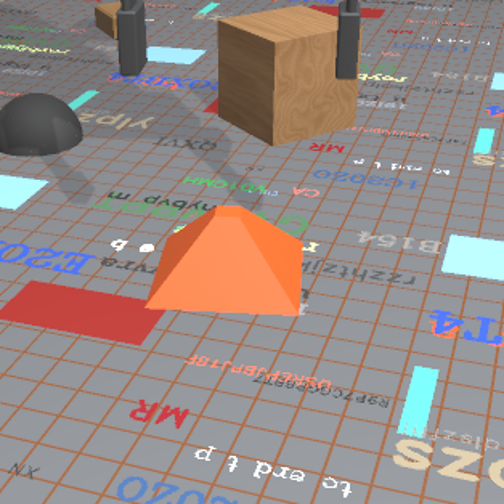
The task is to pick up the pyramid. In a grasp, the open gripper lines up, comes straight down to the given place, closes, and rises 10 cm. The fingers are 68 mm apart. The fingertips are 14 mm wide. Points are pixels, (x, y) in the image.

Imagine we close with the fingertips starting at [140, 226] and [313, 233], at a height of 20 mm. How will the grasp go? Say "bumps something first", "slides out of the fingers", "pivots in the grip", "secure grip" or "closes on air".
slides out of the fingers
